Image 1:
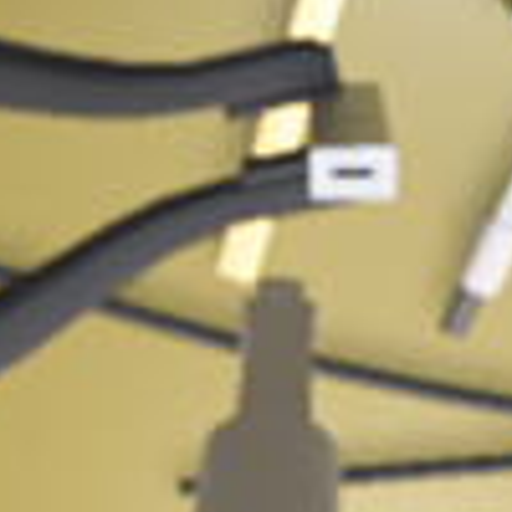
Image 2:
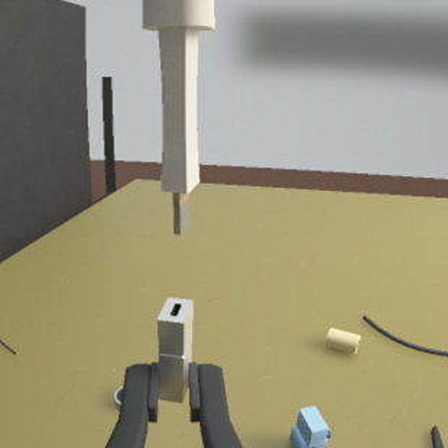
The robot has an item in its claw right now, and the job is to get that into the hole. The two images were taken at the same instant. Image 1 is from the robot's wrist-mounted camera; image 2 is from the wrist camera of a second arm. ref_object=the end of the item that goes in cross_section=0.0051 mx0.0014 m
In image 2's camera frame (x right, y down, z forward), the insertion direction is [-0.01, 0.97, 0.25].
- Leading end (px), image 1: (281, 282)
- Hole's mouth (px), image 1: (352, 173)
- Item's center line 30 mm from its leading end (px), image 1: (271, 442)
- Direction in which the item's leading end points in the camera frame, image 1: [0.04, -0.26, 0.96]
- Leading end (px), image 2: (181, 229)
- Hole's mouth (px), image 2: (176, 309)
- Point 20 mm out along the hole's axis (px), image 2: (176, 223)
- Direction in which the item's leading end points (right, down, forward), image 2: [0.01, 0.96, 0.28]
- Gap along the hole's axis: 0.022 m
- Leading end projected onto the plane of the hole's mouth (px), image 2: (179, 333)
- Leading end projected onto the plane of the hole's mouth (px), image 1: (279, 195)

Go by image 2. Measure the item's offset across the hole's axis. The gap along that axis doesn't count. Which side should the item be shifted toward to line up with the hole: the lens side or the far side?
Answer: the far side

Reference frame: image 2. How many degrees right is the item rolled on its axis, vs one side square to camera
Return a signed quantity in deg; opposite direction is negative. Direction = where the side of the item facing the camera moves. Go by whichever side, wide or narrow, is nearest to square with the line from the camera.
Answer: -17

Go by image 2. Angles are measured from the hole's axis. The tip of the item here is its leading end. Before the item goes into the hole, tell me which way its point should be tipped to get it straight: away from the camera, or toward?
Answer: Toward

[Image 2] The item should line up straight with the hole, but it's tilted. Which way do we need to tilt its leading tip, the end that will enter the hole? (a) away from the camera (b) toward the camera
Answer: b

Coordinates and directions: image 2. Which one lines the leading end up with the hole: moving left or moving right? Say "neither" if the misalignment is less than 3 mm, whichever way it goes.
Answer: neither

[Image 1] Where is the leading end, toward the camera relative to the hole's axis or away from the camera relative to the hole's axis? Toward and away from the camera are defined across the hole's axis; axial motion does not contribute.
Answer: Away

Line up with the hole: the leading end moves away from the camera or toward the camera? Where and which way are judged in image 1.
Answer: Toward

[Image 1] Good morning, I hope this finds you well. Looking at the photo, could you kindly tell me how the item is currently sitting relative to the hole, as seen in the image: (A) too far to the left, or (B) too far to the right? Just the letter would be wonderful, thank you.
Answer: A

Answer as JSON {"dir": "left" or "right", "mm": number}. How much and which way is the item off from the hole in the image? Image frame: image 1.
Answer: {"dir": "left", "mm": 9}
